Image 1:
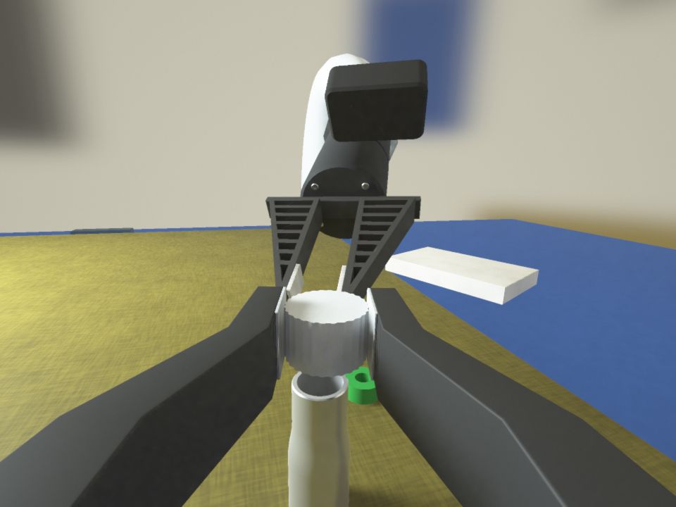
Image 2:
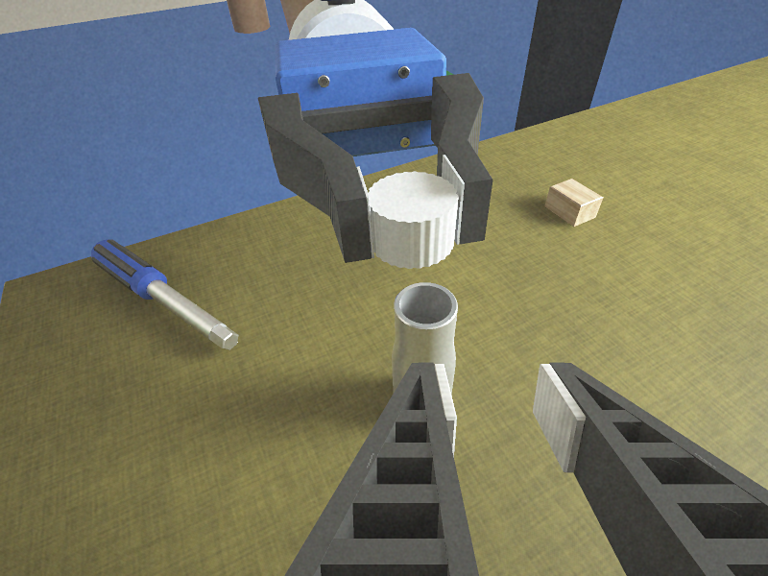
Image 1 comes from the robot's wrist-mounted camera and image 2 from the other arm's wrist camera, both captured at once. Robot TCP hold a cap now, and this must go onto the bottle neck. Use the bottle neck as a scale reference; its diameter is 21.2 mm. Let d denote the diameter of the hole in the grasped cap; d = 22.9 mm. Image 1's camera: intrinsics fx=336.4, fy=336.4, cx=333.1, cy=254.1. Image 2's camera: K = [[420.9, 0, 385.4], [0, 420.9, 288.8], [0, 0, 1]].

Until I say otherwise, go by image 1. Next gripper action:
Shift the cap 1.9 mm to the left and 11.3 mm further from the camera. Then slide it straight on.
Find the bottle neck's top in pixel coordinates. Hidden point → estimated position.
[320, 381]
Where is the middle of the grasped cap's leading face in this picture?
[325, 352]
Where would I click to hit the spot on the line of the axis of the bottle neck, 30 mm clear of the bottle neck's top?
[321, 306]
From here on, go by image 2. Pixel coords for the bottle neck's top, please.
[425, 303]
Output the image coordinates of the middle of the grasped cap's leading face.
[411, 240]
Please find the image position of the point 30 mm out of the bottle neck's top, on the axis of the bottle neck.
[428, 231]
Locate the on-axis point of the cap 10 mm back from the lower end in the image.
[412, 214]
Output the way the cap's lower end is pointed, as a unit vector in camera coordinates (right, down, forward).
[0.04, 0.70, 0.71]
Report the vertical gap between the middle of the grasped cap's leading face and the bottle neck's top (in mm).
18.4
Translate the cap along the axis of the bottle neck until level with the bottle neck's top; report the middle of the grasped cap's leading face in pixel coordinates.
[411, 281]
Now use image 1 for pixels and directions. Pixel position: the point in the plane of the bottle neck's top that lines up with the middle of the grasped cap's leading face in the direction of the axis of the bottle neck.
[325, 401]
